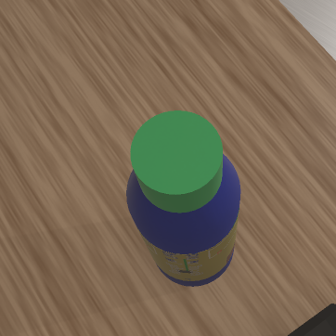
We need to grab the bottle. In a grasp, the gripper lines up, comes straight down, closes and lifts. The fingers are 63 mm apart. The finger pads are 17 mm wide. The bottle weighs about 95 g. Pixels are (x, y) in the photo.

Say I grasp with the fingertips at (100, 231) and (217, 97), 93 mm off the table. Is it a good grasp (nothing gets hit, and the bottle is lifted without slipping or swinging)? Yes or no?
Yes
